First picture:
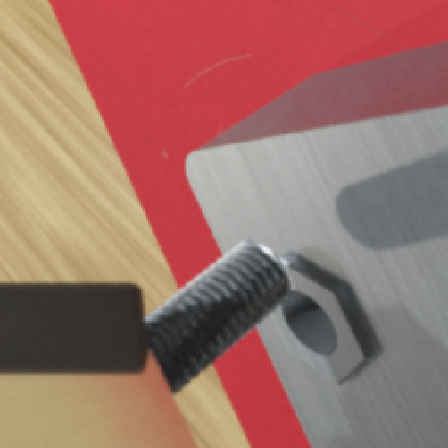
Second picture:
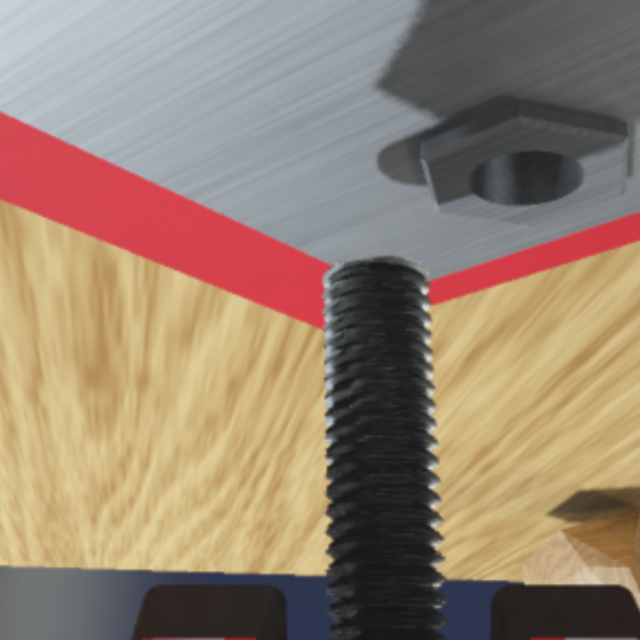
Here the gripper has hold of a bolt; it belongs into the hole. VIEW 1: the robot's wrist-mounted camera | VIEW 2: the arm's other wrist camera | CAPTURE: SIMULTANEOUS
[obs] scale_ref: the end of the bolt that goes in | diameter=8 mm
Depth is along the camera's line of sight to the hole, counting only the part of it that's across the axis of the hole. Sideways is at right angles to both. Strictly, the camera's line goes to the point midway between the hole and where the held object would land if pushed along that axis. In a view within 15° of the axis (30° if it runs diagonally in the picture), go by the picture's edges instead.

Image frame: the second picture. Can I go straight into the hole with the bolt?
Not yet. Move the bolt 11 mm right and 2 mm closer to the camera. Then guide it straight in.
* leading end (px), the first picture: [265, 269]
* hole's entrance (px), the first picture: [308, 322]
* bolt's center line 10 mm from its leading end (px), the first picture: [207, 316]
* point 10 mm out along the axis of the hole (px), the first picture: [256, 369]
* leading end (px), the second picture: [376, 274]
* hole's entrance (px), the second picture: [526, 179]
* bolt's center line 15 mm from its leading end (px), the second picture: [382, 478]
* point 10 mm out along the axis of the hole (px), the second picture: [536, 306]
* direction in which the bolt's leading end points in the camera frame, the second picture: [-0.02, -0.89, 0.45]
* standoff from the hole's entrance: 6 mm
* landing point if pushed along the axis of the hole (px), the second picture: [374, 199]
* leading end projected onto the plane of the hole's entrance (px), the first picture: [298, 242]
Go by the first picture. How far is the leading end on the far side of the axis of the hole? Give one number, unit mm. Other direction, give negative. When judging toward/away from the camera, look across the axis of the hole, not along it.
-9
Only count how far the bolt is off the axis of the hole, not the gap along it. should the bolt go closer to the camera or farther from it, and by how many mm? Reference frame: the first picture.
farther from the camera, 9 mm
